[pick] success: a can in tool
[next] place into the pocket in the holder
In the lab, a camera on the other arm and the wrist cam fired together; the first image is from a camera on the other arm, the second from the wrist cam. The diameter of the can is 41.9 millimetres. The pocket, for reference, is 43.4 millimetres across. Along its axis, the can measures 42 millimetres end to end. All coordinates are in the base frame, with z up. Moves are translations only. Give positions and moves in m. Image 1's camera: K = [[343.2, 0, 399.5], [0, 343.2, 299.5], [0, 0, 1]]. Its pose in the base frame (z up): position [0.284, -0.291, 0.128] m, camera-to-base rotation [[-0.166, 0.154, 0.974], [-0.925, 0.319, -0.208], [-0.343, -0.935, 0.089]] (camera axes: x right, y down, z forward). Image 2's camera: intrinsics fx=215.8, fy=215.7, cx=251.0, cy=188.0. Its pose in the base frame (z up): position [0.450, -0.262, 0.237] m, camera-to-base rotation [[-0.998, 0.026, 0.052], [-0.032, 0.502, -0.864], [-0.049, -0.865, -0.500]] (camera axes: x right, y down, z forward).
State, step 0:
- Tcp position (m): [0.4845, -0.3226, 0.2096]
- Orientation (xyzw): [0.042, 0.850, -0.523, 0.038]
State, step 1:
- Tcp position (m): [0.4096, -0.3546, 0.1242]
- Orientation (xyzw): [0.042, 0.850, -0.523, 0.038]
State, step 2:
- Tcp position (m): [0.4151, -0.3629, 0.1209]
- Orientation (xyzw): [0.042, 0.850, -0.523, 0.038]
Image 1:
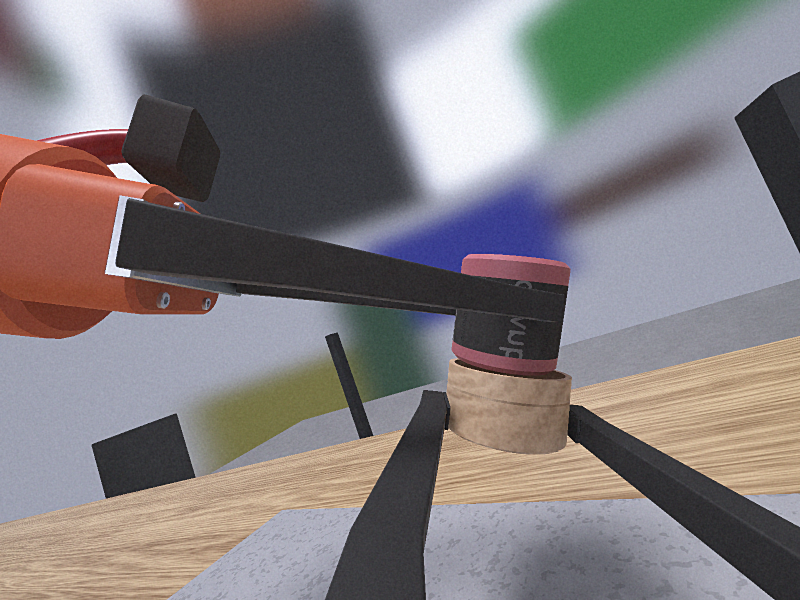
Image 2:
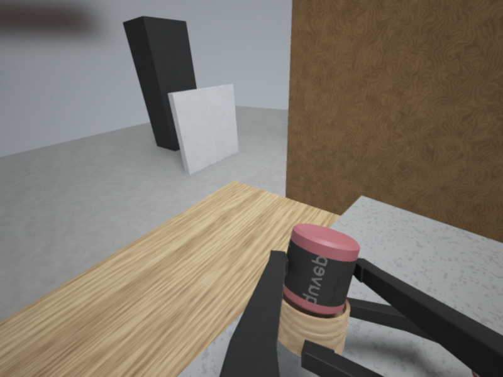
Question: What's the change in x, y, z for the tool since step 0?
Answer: [-0.0694, -0.0403, -0.0887]

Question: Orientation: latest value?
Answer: [0.042, 0.850, -0.523, 0.038]

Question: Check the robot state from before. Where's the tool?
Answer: [0.4151, -0.3629, 0.1209]
